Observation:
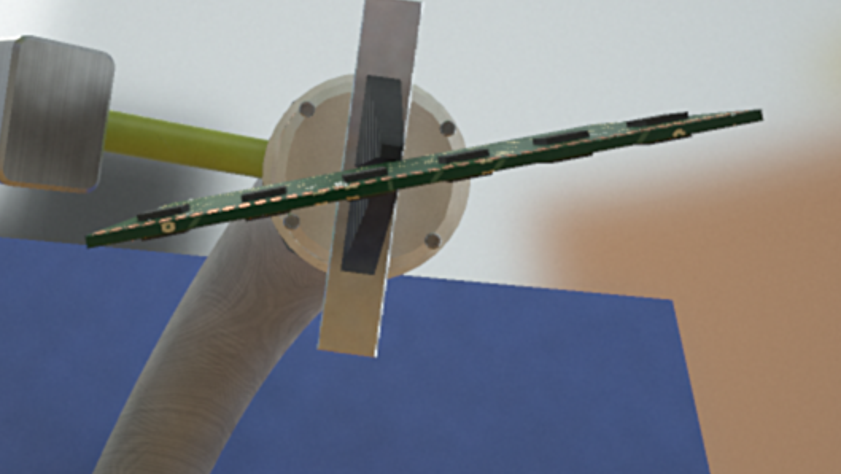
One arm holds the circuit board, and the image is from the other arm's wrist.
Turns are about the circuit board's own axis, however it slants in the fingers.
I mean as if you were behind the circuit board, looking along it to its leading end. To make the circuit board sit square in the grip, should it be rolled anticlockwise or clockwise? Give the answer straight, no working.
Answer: Anticlockwise

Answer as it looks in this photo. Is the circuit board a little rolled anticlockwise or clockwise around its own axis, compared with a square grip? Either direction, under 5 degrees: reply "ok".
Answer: Anticlockwise

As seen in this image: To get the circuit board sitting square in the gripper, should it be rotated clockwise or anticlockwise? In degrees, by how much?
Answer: 18 degrees clockwise

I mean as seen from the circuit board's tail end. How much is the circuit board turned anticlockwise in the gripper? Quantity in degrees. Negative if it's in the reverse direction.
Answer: -18
